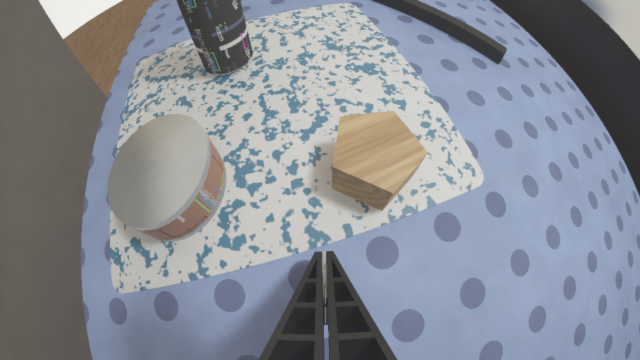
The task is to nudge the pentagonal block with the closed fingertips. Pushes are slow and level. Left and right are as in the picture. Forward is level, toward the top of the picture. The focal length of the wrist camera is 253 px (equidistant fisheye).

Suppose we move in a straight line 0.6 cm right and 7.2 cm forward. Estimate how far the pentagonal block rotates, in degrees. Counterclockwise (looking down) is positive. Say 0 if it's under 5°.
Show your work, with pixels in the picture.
The push goes from (324, 264) to (333, 151).
In the picture, it goes mostly up.
The center of mass is at (374, 158).
The push's line passes left of the center of mass.
Pushing up, left of the center of mass, turns it clockwise.
Answer: -37
